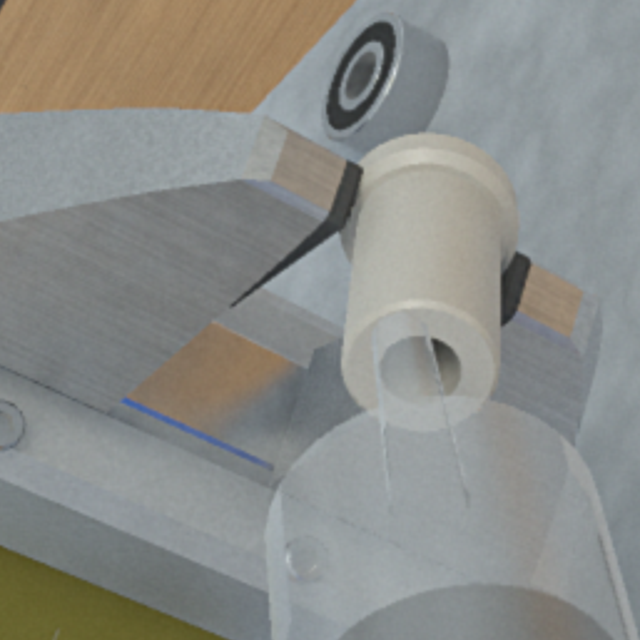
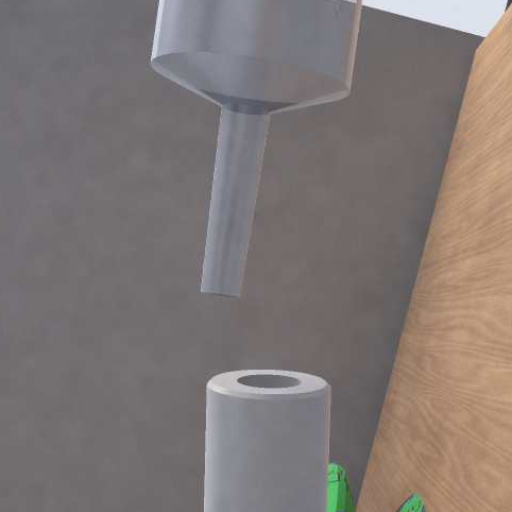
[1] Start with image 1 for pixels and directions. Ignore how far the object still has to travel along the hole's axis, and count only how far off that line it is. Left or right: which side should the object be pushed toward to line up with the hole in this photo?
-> right
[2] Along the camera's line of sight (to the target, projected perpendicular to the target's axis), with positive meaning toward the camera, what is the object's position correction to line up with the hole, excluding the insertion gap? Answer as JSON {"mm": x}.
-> {"mm": -7.5}
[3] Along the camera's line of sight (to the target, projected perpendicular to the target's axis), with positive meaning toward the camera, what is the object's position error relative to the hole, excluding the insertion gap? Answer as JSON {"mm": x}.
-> {"mm": 7.5}
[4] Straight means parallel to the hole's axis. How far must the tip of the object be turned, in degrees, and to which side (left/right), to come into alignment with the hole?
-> 8 degrees, right
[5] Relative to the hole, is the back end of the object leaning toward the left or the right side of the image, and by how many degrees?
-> Toward the right side, 8 degrees
